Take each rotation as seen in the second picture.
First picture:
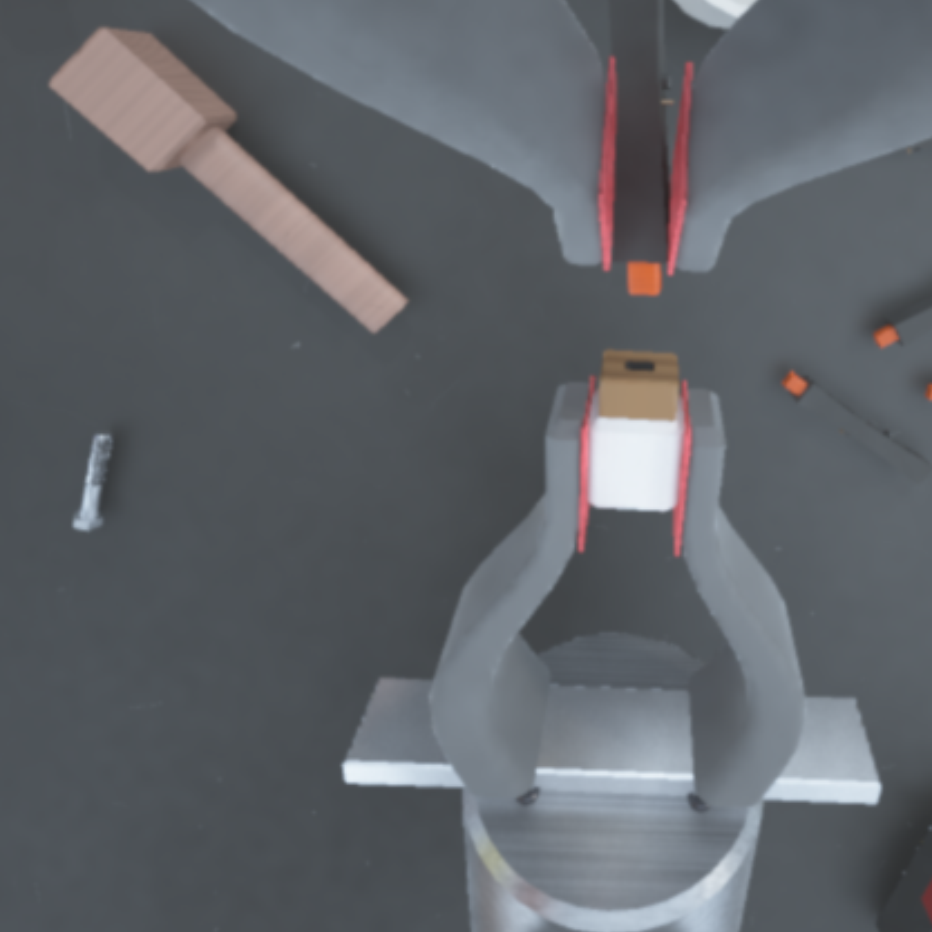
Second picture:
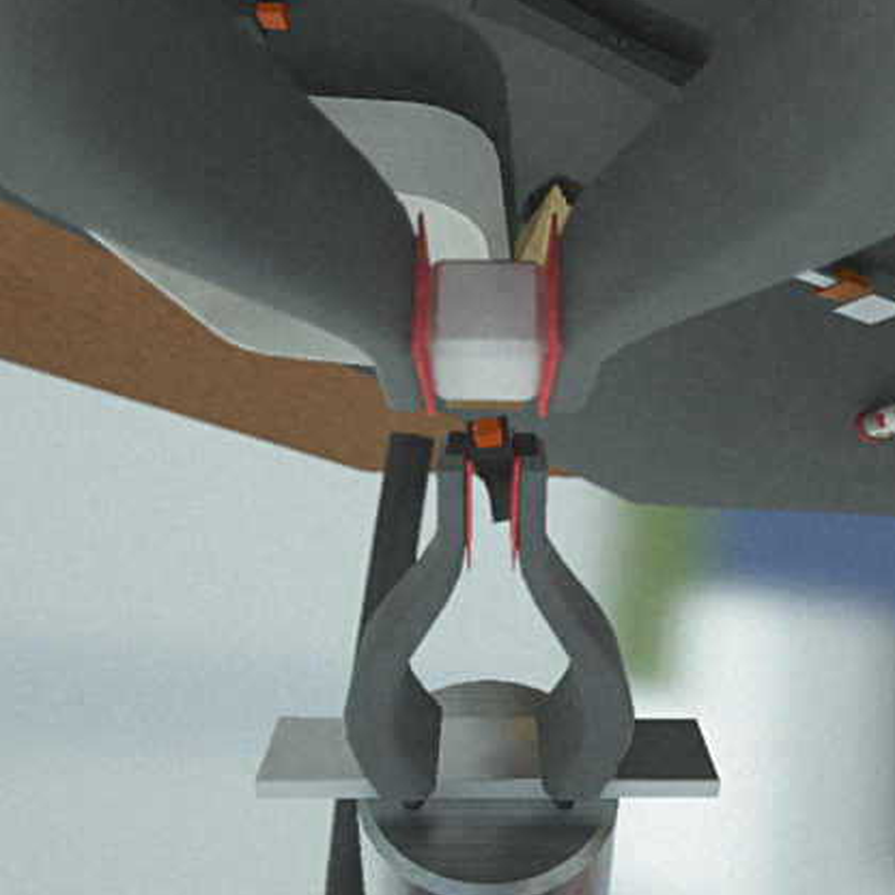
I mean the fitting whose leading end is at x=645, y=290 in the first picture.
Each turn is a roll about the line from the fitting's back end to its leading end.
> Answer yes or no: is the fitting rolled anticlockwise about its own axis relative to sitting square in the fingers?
yes
